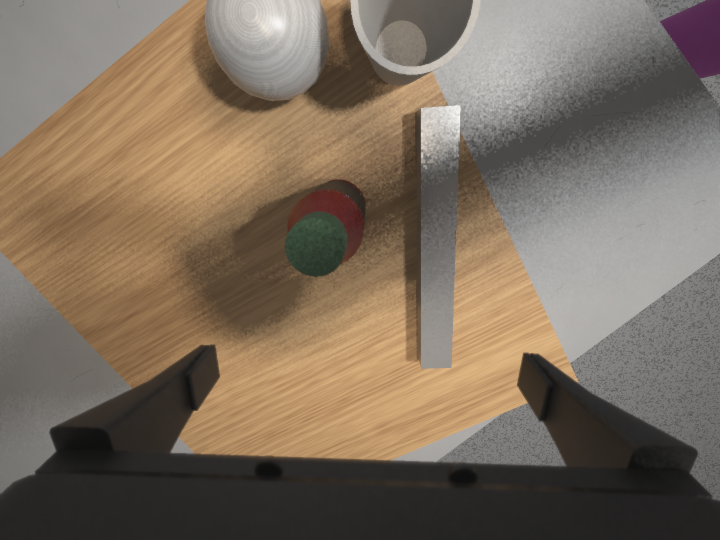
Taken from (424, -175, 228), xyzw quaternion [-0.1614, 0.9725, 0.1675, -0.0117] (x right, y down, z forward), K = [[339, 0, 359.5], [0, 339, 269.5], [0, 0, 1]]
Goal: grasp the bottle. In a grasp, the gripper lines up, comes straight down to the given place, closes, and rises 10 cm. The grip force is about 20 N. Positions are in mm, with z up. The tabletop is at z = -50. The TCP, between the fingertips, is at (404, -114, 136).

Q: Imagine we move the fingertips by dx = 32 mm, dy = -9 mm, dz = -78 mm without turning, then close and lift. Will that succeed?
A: Yes.
